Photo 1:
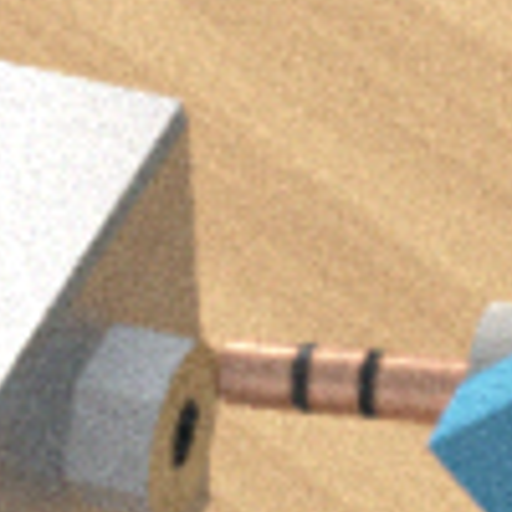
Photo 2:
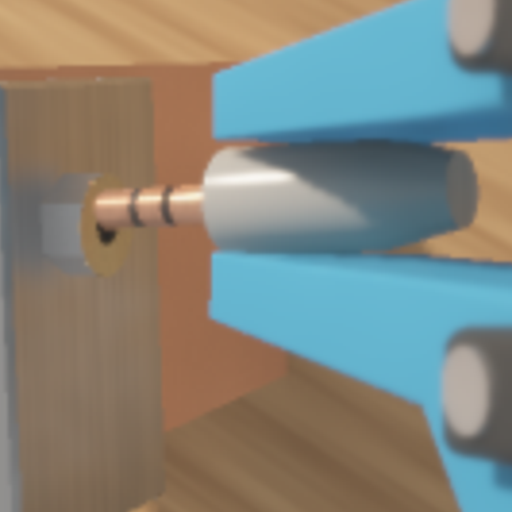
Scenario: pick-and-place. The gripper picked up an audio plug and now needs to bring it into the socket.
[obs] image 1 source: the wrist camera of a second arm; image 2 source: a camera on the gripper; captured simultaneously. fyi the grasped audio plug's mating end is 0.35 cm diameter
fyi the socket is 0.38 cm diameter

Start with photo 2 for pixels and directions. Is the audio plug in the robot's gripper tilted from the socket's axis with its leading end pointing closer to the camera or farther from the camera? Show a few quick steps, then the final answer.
Leading end at (102, 210)
30 mm back along its center line: (405, 192)
If it were straight, that would be at (422, 217)
The difference has a component of 14.3 px closer to the camera
At about 4.2 px/mm, that's 14.3 / 4.2 = 3.4 mm
Its tail end leans asin(3.4 / 30) = 7° that way, so its leading end points farther from the camera
=> farther
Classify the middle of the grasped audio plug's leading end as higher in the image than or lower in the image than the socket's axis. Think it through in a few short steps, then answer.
Leading end at (102, 210), socket at (106, 225)
Gap along the axis ≈ 1.5 mm
Pushed straight in, it lands at (88, 209)
Its miss has a component of 15.0 px up in the image
Scale that way ≈ 10.74 px/mm
Offset = 15.0 / 10.74 = 1.4 mm
=> higher
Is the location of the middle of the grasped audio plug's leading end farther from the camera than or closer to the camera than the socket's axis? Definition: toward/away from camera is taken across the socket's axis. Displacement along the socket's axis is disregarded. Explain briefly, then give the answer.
Photo 2: leading end at (102, 210), socket at (106, 225)
Photo 1: leading end at (221, 370), socket at (183, 433)
Let g be the gap along the axis, d the offset away from photo 2's camera, and s the offset downward in photo 2
s ≈ -1.4 mm
In photo 2 it looks -0.4 mm out along the axis: 0.86 g + 0.51 d = -0.4
In photo 1 it looks -3.5 mm across the axis (down is positive): 0.78 d + 0.62 s = -3.5
Solving: g = 1.5 mm, d = -3.4 mm
=> closer
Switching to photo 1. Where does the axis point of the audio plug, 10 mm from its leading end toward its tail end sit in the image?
(410, 388)
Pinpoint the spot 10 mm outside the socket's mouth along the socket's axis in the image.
(368, 476)
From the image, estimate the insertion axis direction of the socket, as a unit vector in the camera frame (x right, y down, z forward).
[-0.95, -0.20, 0.25]
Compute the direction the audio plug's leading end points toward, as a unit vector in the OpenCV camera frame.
[-0.96, -0.07, 0.26]
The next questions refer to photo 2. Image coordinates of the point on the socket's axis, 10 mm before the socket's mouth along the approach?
(201, 228)
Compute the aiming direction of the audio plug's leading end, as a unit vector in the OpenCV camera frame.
[-0.78, 0.05, 0.63]
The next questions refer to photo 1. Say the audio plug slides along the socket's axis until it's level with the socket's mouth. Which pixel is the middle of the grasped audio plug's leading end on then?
(193, 364)
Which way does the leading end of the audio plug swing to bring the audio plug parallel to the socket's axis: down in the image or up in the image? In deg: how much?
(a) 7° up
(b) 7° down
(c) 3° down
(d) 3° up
a
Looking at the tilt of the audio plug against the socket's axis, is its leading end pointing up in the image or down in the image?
down
